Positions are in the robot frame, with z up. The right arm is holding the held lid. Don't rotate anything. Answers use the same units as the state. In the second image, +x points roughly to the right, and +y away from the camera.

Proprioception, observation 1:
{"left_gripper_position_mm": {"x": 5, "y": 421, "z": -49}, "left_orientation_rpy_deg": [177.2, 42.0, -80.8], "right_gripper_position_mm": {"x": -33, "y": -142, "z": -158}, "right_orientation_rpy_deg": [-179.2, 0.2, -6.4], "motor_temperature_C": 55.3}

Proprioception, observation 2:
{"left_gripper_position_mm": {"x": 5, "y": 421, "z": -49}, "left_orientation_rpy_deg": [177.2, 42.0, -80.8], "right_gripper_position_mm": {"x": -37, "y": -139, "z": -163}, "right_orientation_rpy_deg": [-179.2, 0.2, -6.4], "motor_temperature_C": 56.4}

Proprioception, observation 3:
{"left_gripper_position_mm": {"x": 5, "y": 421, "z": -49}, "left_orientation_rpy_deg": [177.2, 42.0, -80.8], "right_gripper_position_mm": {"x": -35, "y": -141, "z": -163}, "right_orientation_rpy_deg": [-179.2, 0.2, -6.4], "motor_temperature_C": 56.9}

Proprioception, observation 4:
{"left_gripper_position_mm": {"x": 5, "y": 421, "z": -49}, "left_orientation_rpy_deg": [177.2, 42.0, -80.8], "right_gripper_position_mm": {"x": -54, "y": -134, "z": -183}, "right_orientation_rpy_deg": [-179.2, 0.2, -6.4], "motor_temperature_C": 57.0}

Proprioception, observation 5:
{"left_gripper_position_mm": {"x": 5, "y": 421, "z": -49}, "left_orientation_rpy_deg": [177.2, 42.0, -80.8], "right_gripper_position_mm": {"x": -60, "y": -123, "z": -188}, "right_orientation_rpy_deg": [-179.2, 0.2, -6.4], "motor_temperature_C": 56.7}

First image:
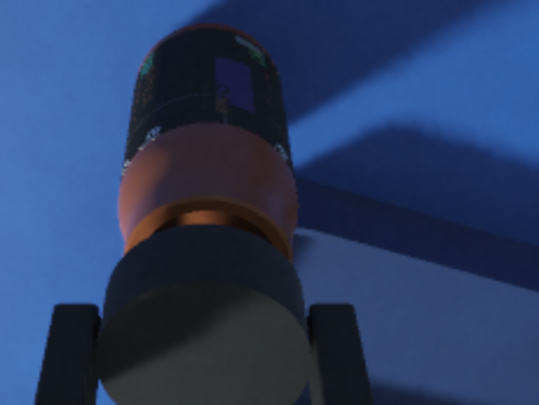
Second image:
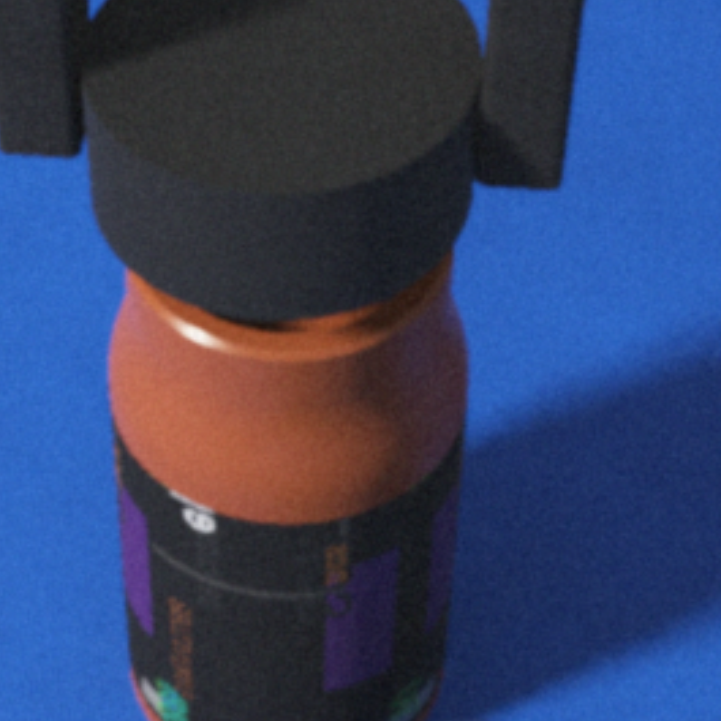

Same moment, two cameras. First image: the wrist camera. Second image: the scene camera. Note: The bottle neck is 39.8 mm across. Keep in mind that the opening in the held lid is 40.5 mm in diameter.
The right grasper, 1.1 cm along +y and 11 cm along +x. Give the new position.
{"x": 50, "y": -112, "z": -188}
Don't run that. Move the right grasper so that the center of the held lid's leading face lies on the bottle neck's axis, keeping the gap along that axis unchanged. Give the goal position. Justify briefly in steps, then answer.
Now at {"x": -60, "y": -123, "z": -188}
Move by {"x": 1, "y": 2, "z": 0}
x: -60 + 1 = -59
y: -123 + 2 = -121
z: -188 + 0 = -188
Final answer: {"x": -59, "y": -121, "z": -188}
